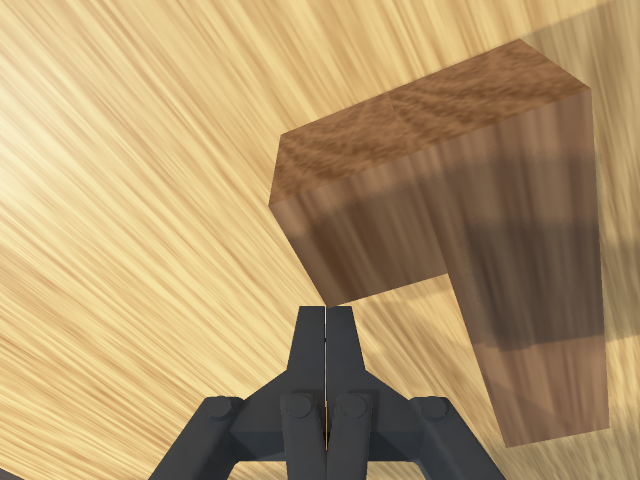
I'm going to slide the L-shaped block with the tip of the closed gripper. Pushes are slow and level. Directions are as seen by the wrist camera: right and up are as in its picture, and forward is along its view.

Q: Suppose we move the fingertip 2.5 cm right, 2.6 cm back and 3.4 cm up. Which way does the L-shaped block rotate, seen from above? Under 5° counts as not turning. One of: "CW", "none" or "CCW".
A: CW
